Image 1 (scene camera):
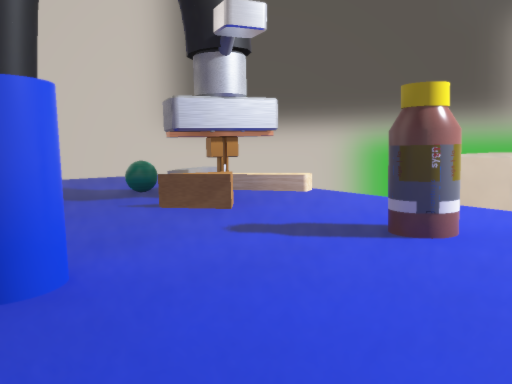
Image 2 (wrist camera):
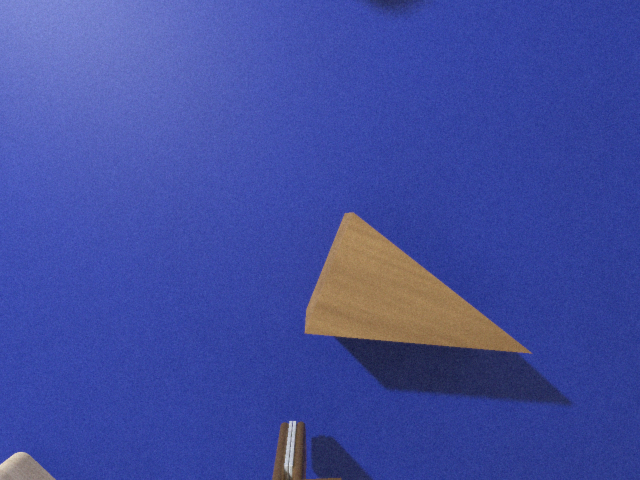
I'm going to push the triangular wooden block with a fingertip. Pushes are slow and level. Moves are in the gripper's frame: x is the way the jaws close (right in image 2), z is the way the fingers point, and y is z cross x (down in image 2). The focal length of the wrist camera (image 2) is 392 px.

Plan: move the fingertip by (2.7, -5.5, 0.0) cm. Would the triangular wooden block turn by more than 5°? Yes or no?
Yes
